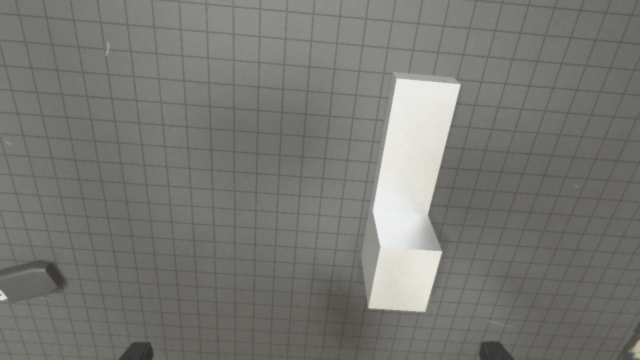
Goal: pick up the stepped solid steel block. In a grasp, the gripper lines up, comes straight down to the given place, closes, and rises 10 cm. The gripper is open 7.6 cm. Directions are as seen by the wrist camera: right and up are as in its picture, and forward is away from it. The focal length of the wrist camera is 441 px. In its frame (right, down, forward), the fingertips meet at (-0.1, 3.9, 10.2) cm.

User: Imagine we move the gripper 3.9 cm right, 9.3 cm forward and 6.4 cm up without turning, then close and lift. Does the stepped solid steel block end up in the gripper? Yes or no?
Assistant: No

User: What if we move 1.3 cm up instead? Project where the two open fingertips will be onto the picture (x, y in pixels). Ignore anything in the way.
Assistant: (152, 293) and (480, 293)
